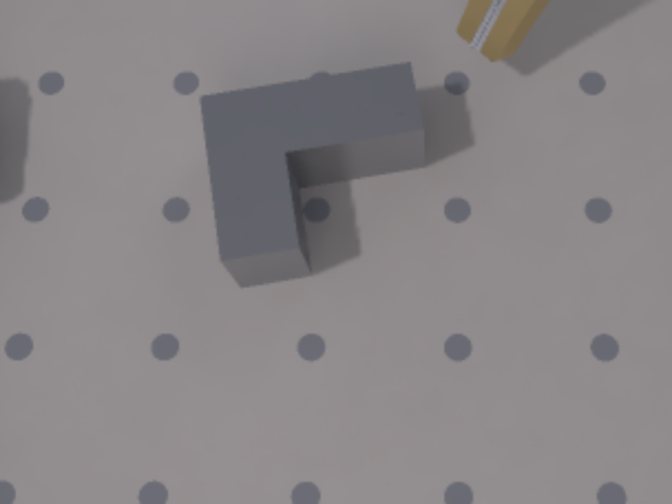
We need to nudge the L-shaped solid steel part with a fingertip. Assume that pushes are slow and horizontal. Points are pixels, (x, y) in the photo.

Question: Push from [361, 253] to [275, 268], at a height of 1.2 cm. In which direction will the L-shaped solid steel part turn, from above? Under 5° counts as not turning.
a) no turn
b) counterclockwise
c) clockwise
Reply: c
